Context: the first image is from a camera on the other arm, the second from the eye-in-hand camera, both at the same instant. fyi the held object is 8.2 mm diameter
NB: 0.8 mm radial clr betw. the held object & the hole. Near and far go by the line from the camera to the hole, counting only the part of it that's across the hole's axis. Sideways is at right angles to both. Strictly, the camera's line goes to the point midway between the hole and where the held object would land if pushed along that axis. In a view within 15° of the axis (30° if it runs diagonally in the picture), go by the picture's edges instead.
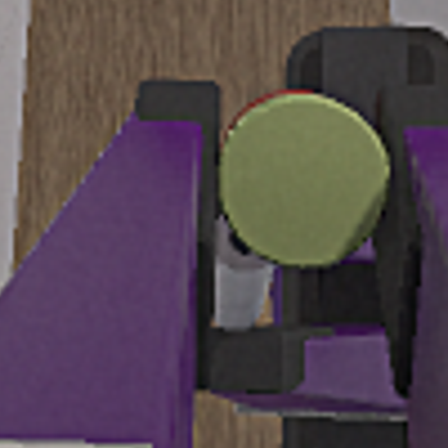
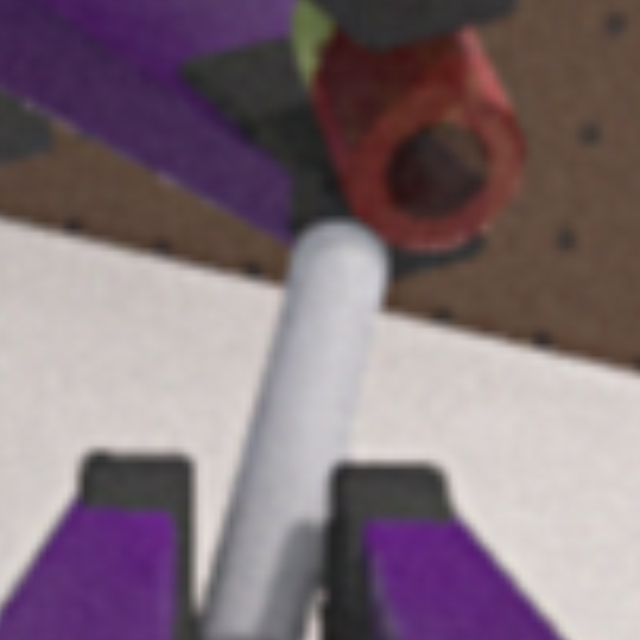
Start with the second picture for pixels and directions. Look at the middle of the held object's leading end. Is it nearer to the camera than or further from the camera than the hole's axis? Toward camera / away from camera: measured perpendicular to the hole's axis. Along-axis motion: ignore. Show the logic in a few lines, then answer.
Tip at [340, 264], hole at [437, 172]
Gap along the axis ≈ 6.3 mm
Pushed straight in, it lands at [327, 226]
Its miss has a component of 7.5 px further from the camera
Scale that way ≈ 9.6 px/mm
Offset = 7.5 / 9.6 = 0.8 mm
Answer: Further
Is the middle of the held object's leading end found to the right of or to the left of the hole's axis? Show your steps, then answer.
Tip at [340, 264], hole at [437, 172]
Gap along the axis ≈ 6.3 mm
Pushed straight in, it lands at [327, 226]
Its miss has a component of 121.9 px to the left
Scale that way ≈ 11.41 px/mm
Offset = 121.9 / 11.41 = 10.7 mm
Answer: Left
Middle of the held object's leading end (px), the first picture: [246, 237]
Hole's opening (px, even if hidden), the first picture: [291, 161]
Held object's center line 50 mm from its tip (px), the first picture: [235, 301]
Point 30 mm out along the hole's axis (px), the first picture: [283, 145]
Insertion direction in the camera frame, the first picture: [-0.04, 0.11, -0.99]
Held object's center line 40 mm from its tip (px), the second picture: [269, 556]
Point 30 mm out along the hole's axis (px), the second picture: [519, 366]
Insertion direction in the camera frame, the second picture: [-0.10, -0.66, 0.74]
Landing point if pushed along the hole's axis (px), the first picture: [246, 244]
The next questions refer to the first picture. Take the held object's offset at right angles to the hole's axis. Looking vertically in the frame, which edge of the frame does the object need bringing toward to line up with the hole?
The top edge
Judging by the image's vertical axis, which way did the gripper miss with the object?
Down
